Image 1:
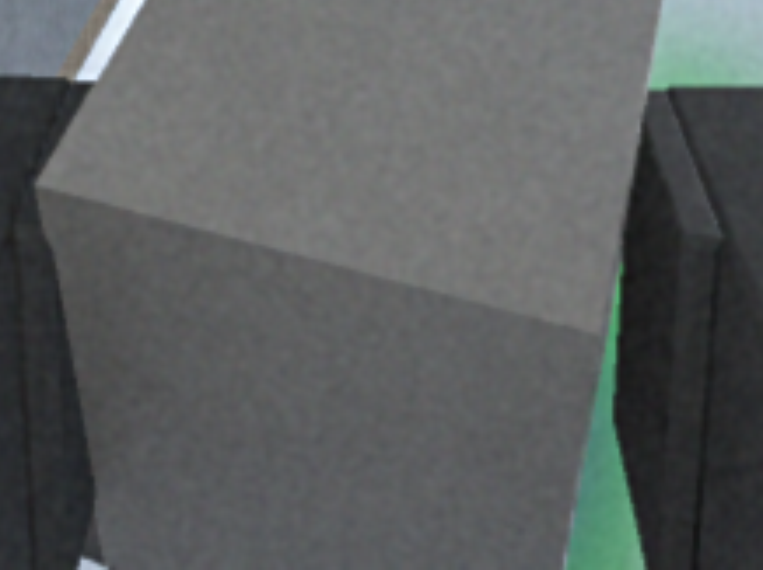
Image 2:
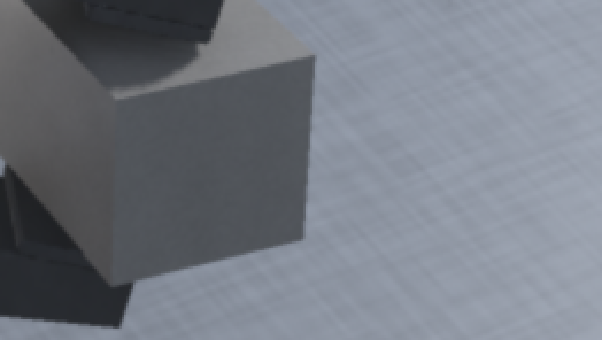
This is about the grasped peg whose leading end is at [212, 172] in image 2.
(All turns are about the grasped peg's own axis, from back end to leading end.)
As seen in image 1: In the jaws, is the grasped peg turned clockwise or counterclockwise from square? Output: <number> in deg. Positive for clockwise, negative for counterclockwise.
16
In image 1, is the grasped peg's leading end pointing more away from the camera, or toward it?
away
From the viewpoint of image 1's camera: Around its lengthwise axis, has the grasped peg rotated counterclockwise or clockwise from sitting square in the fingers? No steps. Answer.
clockwise
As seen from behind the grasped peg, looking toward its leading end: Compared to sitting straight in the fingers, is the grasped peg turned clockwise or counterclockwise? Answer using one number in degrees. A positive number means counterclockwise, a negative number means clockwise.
-16
